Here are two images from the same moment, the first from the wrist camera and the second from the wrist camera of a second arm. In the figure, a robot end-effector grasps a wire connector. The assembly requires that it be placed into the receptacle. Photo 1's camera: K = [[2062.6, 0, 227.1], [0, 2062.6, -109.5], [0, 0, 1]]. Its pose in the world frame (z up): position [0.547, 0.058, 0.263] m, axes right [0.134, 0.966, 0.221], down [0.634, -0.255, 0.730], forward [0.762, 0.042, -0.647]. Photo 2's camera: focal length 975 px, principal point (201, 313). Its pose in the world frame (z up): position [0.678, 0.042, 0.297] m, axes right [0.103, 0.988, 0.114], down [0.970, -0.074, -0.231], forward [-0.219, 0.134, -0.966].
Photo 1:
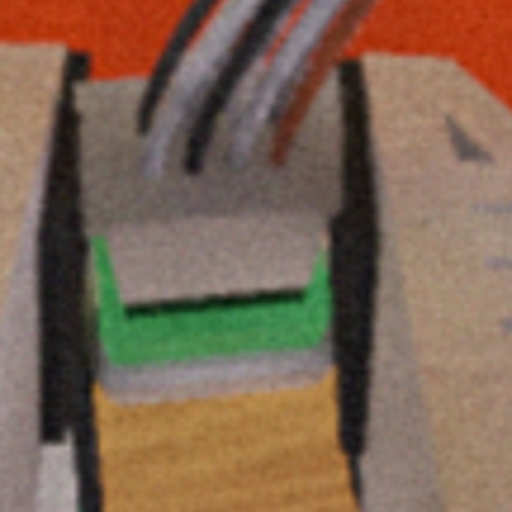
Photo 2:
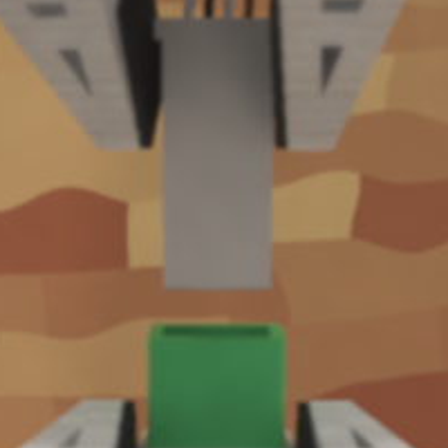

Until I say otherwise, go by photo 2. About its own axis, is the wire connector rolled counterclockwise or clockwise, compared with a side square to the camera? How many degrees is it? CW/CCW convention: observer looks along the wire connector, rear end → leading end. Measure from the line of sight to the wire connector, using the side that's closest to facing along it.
0 degrees
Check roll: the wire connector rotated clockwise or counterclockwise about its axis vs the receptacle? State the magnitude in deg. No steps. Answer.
0 degrees
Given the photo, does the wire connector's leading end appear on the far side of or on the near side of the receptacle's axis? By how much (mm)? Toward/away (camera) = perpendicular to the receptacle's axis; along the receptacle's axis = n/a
Far side, 0.1 mm
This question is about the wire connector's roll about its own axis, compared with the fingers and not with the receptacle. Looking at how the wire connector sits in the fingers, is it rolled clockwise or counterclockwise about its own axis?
Counterclockwise
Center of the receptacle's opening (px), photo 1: (209, 255)
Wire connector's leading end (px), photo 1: (210, 240)
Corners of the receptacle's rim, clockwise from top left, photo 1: (113, 209), (294, 191), (306, 301), (122, 319)
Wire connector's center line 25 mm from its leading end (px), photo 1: (211, 151)
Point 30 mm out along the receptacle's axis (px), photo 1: (210, 153)
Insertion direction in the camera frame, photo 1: [-0.01, 0.33, 0.94]
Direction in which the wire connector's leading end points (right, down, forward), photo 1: [-0.01, 0.33, 0.94]
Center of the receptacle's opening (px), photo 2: (216, 331)
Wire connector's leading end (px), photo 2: (217, 286)
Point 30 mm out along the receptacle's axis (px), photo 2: (217, 39)
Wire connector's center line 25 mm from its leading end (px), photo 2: (217, 42)
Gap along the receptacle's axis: 4.7 mm
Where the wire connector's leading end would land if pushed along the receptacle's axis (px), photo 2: (216, 330)
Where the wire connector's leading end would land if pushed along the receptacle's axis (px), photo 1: (210, 253)
